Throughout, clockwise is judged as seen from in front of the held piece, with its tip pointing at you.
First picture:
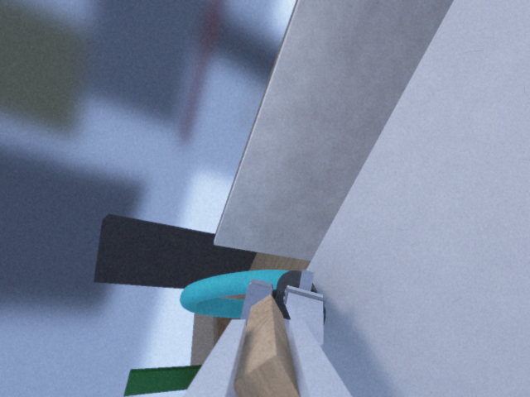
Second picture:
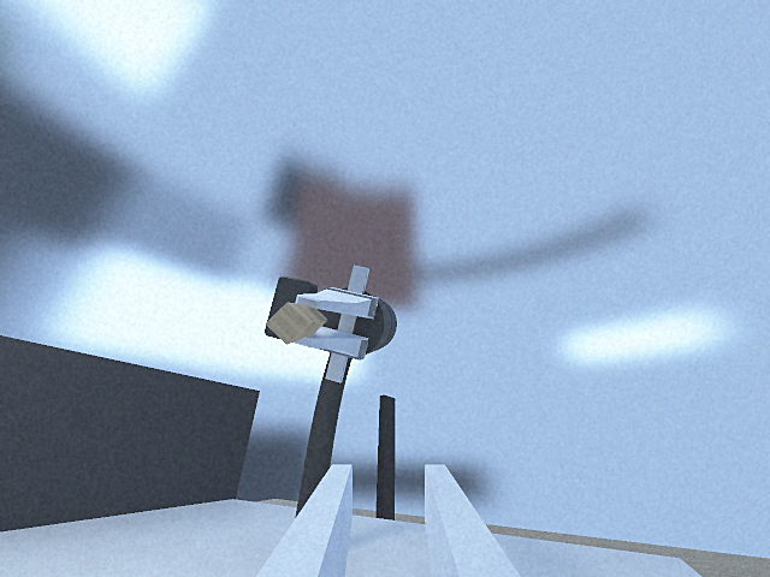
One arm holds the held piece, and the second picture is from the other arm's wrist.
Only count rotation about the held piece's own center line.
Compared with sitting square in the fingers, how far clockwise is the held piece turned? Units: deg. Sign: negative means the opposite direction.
31

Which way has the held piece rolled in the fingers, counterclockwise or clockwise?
Clockwise
